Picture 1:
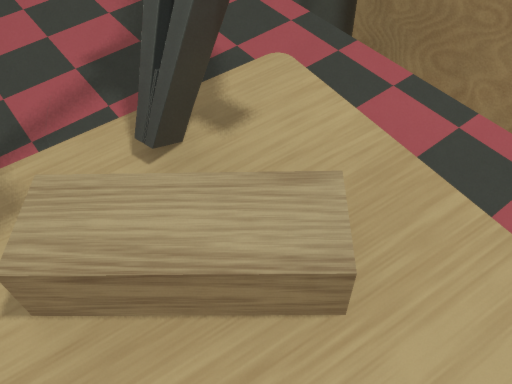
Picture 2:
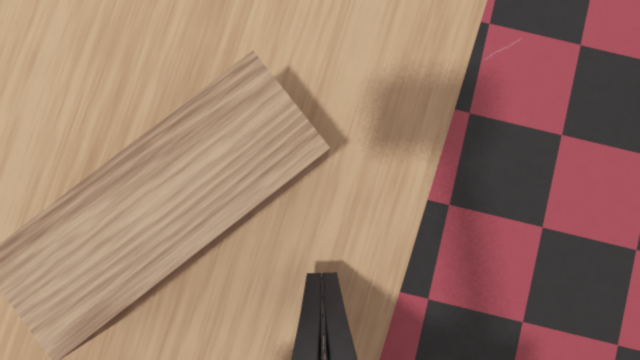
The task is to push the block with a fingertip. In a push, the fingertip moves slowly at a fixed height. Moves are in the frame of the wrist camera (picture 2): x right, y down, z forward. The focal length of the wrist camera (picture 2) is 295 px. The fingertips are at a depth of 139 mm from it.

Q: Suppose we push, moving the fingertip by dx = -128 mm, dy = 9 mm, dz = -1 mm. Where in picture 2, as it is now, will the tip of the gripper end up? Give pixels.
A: (49, 311)

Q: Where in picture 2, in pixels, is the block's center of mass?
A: (177, 201)

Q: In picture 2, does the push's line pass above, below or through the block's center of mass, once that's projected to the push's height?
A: Below it

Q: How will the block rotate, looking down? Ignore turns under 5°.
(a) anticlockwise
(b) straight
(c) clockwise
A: c

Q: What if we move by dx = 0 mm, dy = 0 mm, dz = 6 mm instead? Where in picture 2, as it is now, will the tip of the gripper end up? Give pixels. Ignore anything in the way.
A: (322, 286)

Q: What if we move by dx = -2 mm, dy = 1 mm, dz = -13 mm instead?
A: (318, 304)
